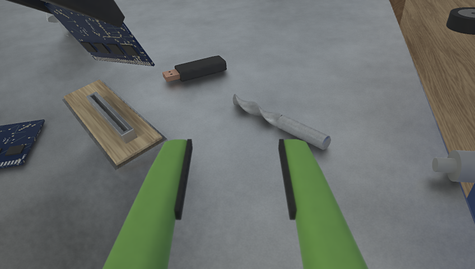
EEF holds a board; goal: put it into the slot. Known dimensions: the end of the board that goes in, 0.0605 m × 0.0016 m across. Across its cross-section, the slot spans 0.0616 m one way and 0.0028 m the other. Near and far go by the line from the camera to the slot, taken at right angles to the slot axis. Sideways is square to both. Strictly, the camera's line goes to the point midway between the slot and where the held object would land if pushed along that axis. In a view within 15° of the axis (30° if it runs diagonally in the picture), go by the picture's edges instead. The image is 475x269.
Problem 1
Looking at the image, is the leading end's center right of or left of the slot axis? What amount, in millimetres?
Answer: 23.8 mm right

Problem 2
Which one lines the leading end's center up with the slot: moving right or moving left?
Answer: Left

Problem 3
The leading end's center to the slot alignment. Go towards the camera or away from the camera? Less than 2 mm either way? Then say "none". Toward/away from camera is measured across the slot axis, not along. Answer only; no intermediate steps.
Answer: Towards

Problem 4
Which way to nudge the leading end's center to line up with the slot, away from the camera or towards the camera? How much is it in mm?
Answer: 24.4 mm towards

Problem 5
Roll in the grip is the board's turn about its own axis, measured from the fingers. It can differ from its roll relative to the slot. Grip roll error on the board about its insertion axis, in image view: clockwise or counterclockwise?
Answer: counterclockwise

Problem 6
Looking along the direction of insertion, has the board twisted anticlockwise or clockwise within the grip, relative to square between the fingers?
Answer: anticlockwise

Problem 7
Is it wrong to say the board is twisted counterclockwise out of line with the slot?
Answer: No

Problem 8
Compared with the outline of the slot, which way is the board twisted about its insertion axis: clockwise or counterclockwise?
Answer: It's twisted counterclockwise.

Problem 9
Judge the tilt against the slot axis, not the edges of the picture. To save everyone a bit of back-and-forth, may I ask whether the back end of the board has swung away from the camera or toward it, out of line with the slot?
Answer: Toward

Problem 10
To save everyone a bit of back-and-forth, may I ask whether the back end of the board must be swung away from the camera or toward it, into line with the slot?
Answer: Away

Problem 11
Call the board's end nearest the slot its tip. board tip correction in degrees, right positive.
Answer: -15

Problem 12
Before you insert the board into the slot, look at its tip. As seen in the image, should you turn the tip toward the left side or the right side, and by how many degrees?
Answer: The left side, 15 degrees

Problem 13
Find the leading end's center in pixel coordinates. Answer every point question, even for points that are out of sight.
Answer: [123, 62]

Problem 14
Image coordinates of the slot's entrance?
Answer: [107, 111]

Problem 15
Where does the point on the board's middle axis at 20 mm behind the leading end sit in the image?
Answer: [105, 40]

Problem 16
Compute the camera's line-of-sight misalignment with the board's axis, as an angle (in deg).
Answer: 60

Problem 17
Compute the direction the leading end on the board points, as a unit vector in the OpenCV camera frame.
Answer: [0.33, 0.53, 0.78]

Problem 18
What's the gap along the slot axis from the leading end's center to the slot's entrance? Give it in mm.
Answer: 17.4 mm

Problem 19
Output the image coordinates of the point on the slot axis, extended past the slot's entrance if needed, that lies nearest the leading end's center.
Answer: [96, 89]

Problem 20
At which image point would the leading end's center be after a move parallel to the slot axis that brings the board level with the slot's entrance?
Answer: [132, 83]

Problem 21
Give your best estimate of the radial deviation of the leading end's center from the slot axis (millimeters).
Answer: 34.1
